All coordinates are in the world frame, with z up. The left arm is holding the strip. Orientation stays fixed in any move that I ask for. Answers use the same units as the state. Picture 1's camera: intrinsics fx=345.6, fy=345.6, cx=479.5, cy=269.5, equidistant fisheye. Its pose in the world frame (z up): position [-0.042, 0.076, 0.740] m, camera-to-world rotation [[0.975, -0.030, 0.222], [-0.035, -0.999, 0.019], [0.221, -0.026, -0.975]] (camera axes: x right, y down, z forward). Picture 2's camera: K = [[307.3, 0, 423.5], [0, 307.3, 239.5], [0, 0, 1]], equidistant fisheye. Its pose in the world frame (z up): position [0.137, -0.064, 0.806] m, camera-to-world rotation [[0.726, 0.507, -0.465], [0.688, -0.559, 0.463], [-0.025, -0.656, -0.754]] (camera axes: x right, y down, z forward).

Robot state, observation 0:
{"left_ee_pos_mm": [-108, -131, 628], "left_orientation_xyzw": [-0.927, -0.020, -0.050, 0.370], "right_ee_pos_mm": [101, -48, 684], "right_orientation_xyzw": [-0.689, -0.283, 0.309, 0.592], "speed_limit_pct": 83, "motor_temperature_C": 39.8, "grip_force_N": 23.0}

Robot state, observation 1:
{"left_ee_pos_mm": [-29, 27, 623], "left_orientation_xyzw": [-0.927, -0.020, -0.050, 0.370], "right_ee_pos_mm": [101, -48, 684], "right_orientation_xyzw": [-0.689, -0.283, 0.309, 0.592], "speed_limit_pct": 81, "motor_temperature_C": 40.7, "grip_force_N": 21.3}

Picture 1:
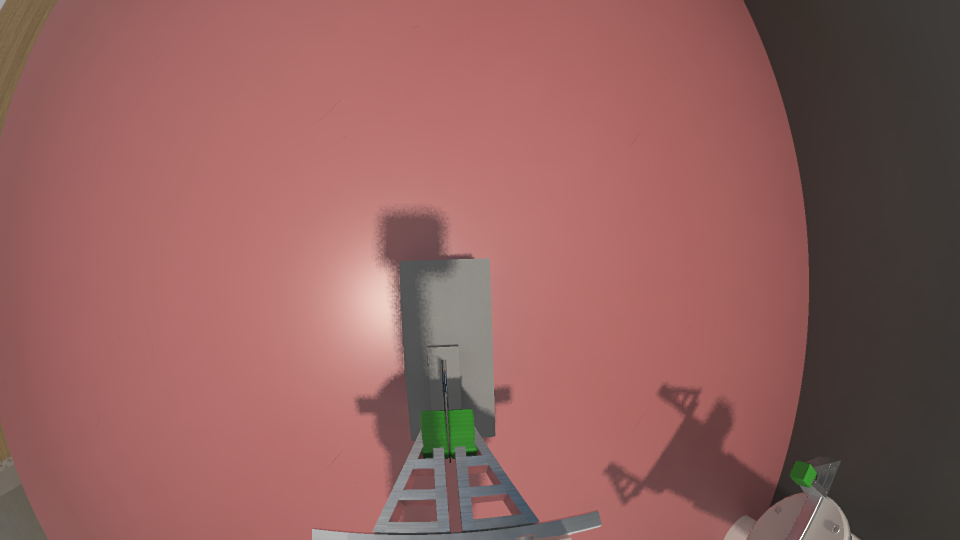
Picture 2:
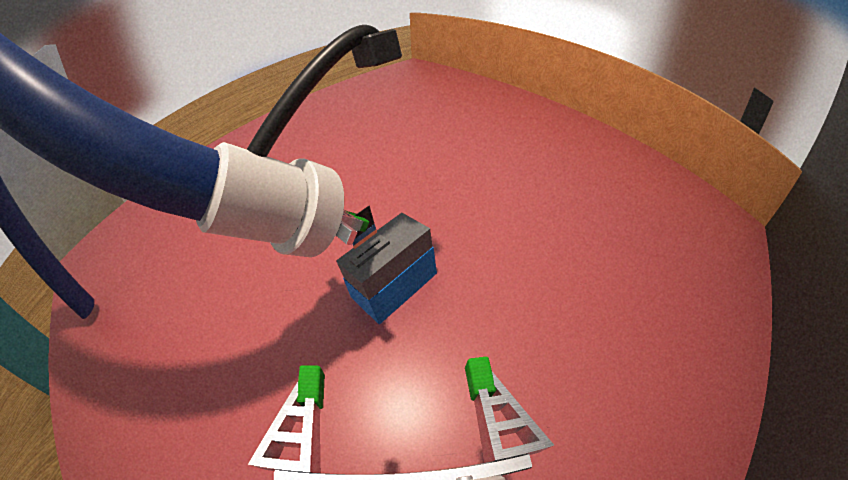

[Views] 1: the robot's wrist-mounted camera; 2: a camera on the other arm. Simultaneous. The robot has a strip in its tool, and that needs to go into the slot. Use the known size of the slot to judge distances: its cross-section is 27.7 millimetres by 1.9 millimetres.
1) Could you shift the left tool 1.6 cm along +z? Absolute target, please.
[-29, 27, 639]
